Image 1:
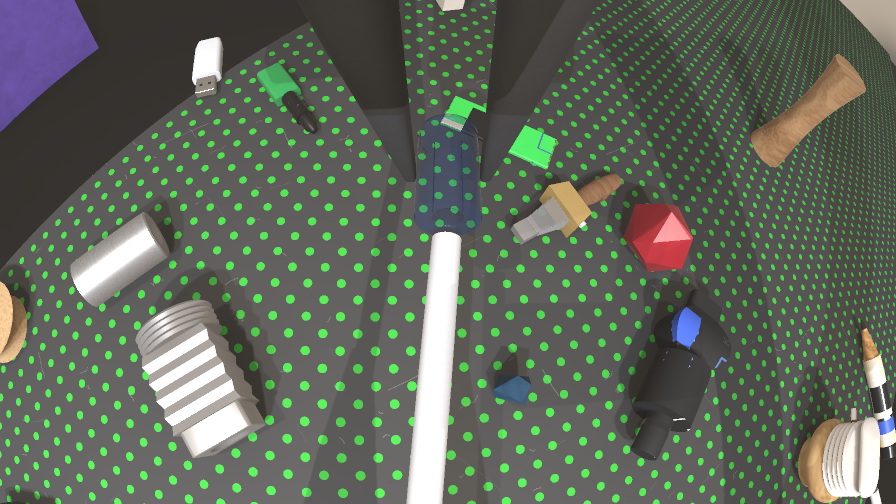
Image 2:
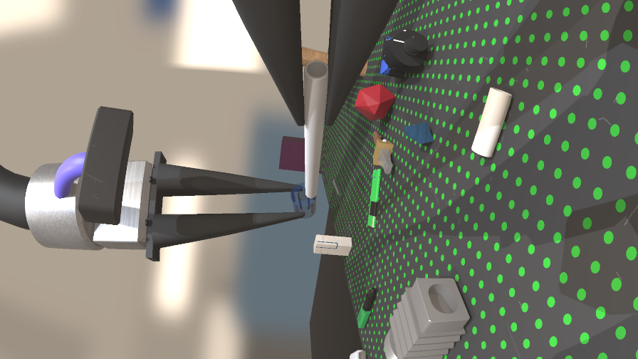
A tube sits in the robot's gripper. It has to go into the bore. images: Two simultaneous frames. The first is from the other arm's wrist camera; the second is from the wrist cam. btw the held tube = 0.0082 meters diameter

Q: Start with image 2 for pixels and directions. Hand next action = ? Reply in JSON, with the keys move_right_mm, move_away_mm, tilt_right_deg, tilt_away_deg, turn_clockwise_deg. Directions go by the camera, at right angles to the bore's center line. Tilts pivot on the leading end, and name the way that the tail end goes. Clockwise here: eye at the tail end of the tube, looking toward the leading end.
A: {"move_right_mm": -5.5, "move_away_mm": 0.3, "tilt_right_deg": -1, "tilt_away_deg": 4, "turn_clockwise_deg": 0}
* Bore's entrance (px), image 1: (448, 218)
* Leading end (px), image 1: (446, 239)
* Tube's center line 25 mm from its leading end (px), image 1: (439, 324)
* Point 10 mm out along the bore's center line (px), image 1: (448, 250)
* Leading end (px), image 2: (311, 192)
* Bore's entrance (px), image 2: (303, 194)
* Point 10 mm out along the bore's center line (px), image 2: (302, 189)
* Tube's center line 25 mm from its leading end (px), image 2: (311, 181)
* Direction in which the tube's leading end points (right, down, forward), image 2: [-0.04, 0.32, 0.95]
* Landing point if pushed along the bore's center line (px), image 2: (311, 194)
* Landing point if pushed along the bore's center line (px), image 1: (446, 229)
